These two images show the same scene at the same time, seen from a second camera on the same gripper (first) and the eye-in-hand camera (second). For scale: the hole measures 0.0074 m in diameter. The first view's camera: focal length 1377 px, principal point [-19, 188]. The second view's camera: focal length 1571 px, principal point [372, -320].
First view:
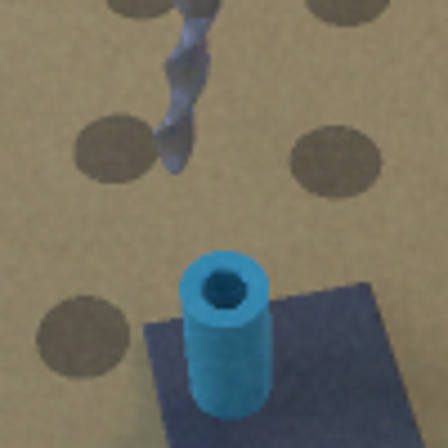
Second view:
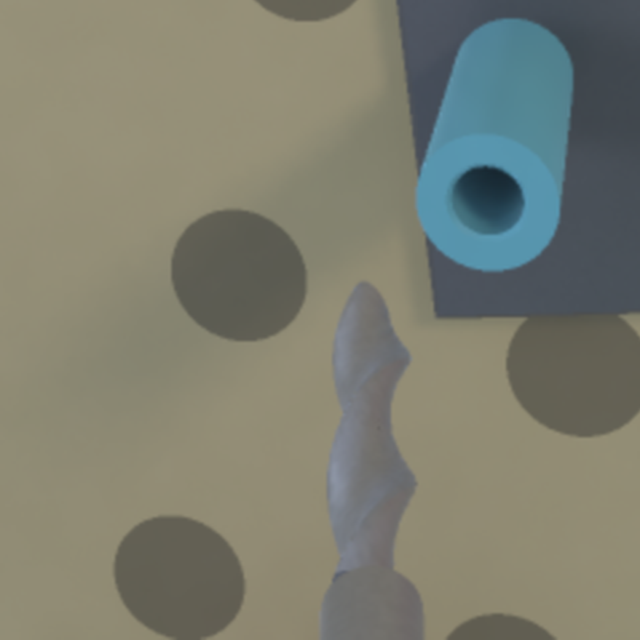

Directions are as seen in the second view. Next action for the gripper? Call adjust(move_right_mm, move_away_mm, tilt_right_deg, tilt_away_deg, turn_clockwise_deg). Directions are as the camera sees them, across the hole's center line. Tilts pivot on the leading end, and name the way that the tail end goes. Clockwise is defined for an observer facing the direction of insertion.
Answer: adjust(7.4, 3.0, -9, 2, 0)
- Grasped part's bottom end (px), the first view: [169, 159]
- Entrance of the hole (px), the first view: [224, 288]
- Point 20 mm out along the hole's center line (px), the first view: [220, 222]
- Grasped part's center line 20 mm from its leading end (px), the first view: [185, 72]
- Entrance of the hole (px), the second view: [487, 202]
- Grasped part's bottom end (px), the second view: [372, 315]
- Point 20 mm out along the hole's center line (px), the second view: [466, 304]
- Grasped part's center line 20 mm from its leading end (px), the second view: [372, 466]
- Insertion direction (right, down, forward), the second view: [0.16, -0.12, 0.98]
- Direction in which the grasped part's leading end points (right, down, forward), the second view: [0.00, -0.12, 0.99]
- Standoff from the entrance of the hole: 31.3 mm
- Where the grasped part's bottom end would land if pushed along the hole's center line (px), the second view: [423, 154]
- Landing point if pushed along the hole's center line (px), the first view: [181, 268]
